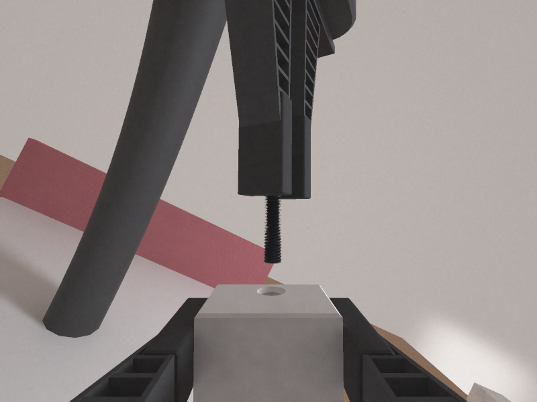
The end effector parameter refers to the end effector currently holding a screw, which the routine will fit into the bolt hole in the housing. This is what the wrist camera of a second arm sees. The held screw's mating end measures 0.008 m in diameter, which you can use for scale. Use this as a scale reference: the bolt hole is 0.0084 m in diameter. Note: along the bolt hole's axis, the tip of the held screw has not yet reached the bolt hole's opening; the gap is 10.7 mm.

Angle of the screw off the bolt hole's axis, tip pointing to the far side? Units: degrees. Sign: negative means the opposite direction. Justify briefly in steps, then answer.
If it were straight, the screw would be seen about 79° from end-on
It's seen about 80° from end-on
Its back end leans 80 - 79 = 1° to the far side, so its tip points to the near side
So: -1
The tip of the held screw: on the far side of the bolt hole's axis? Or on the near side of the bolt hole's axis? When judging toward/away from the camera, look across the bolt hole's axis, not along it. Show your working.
Tip at (272, 262), bolt hole at (271, 290)
Gap along the axis ≈ 10.7 mm
Pushed straight in, it lands at (272, 286)
Its miss has a component of 4.1 px to the far side
Scale that way ≈ 0.72 px/mm
Offset = 4.1 / 0.72 = 5.7 mm
So: Far side
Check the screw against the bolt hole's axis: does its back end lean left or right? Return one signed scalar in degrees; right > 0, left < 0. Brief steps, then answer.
Tip at (272, 262)
20 mm back along its center line: (272, 216)
If it were straight, that would be at (272, 216)
The difference has a component of 0.4 px right
At about 2.26 px/mm, that's 0.4 / 2.26 = 0.2 mm
Its back end leans asin(0.2 / 20) = 1° that way, so its tip points left
So: 1
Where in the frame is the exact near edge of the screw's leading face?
(272, 263)
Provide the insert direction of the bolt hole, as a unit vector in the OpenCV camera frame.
[0.00, 1.00, -0.04]
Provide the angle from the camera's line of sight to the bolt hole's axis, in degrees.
73
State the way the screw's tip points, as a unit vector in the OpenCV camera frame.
[-0.01, 1.00, -0.05]
